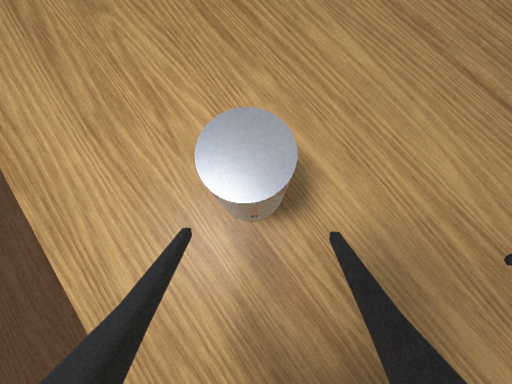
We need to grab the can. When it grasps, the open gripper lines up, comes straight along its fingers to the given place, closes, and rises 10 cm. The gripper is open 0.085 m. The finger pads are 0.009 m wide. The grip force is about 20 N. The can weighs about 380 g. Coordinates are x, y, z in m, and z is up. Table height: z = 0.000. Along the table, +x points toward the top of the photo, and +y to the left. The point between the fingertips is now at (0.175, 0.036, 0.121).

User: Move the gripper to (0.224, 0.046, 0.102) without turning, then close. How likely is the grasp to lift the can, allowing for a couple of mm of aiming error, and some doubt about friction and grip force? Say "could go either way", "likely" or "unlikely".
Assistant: likely
